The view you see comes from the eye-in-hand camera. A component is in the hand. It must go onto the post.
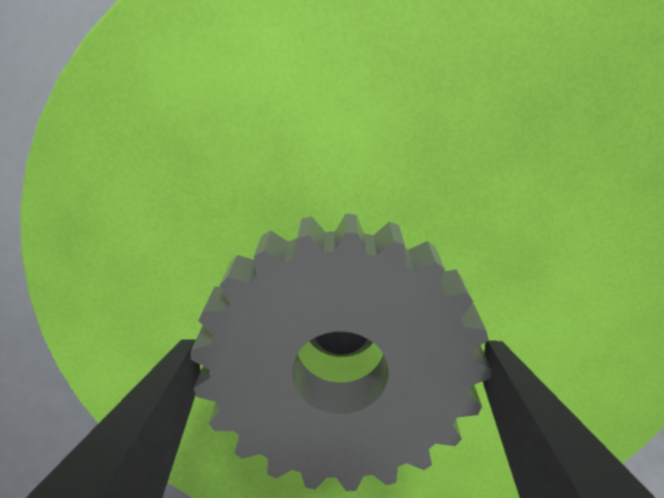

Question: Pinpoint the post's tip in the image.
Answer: (341, 332)
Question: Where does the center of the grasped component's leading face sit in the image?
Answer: (340, 344)
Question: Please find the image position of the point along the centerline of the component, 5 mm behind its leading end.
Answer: (340, 360)
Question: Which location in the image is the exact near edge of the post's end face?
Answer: (341, 309)
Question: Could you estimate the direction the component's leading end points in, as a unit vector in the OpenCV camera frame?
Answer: [0.01, -0.36, 0.93]
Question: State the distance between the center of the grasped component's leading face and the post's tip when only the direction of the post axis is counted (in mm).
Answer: 3.3 mm
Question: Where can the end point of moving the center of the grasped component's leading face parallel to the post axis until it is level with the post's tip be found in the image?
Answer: (340, 333)
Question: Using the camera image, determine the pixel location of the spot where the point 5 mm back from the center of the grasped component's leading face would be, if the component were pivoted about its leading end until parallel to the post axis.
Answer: (339, 362)
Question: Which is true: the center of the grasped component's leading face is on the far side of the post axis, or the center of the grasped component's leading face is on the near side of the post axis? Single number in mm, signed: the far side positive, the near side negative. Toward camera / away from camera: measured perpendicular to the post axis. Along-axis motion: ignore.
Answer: 0.2
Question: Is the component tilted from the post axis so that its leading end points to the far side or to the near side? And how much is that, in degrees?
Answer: far side, 5°
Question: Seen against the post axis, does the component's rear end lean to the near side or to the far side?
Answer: near side
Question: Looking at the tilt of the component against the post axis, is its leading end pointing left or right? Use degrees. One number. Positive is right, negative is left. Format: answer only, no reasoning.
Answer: -1
